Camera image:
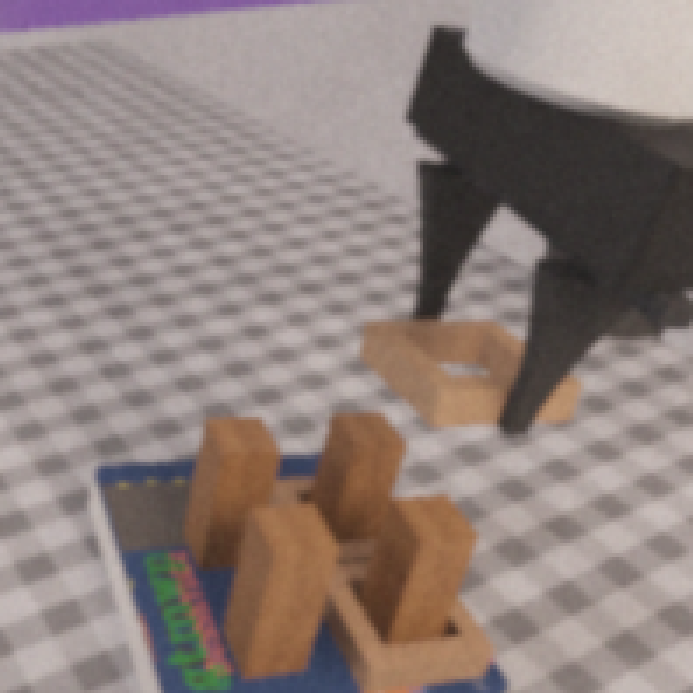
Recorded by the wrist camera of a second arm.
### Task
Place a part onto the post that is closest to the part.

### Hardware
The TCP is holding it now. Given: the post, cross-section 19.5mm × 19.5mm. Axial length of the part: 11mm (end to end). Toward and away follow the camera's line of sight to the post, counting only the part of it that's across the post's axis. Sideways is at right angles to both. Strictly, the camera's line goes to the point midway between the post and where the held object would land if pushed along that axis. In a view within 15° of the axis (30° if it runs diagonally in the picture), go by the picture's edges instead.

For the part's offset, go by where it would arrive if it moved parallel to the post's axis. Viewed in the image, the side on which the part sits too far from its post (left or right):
Left
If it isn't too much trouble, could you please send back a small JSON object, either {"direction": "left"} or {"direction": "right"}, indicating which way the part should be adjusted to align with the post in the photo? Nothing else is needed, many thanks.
{"direction": "right"}
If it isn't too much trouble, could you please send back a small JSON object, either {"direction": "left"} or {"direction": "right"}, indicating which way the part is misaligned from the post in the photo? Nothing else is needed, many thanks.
{"direction": "left"}
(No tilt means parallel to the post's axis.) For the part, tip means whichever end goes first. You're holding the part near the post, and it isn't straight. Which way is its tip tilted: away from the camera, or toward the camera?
toward
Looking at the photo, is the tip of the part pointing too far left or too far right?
It's pointing too far right.
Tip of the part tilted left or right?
Right
